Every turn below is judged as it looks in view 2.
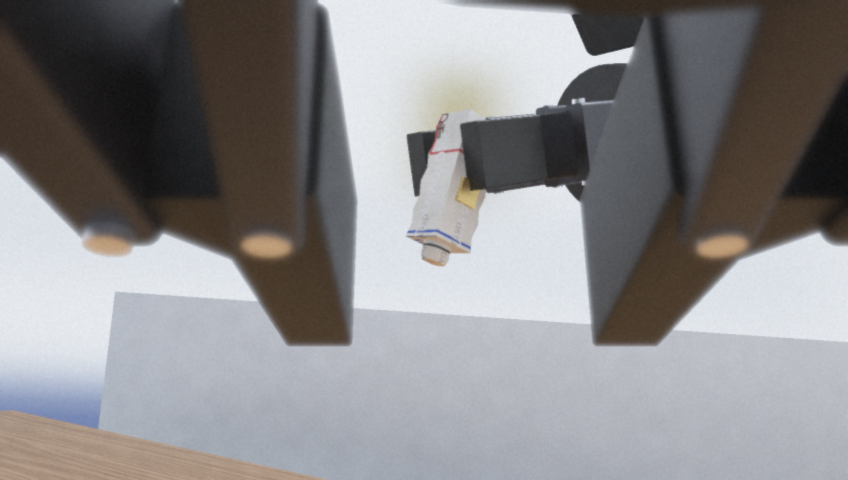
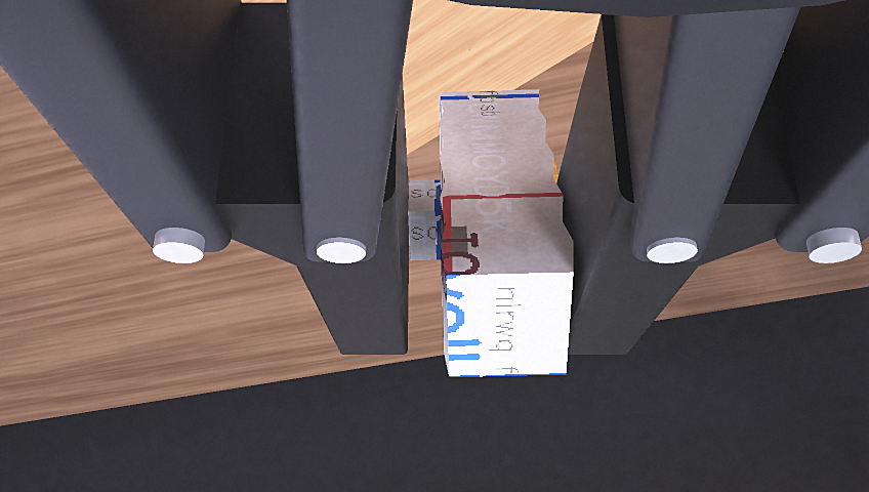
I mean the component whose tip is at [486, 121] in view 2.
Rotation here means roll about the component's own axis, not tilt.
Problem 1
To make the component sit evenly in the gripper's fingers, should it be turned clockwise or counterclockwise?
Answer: Clockwise
